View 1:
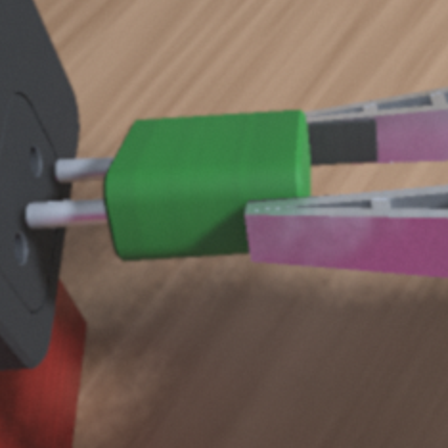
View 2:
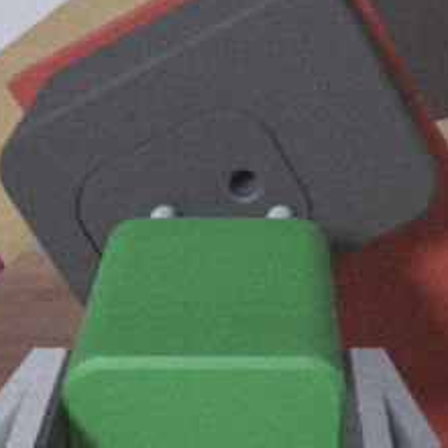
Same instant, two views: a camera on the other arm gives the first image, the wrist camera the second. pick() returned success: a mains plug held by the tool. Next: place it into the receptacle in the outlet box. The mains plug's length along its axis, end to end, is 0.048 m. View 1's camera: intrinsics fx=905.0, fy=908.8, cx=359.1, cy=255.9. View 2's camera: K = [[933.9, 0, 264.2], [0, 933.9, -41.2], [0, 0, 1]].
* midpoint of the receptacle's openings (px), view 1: [28, 203]
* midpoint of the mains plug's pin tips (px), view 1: [43, 192]
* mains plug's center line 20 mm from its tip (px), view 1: [152, 186]
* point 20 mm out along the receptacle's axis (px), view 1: [140, 196]
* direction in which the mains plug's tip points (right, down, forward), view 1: [-1.00, 0.06, 0.00]
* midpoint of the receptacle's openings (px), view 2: [194, 211]
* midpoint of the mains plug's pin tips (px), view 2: [222, 216]
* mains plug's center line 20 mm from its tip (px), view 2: [216, 286]
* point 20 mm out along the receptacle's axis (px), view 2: [183, 279]
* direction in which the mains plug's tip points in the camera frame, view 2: [0.00, -0.23, 0.97]
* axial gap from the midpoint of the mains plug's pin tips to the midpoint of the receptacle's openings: 1.3 mm
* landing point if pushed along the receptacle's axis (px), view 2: [223, 213]
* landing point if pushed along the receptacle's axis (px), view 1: [36, 193]

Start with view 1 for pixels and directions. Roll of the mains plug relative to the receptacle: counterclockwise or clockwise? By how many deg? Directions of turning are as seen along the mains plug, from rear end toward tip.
29° clockwise

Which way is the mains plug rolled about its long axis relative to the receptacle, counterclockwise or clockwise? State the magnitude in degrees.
29° clockwise

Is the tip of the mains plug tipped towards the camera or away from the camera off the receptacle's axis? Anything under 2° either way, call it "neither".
neither

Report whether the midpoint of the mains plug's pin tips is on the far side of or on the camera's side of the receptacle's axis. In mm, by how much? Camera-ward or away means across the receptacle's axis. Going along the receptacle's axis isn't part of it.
4.5 mm to the far side

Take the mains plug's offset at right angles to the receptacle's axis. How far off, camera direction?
4.5 mm too far from the camera.
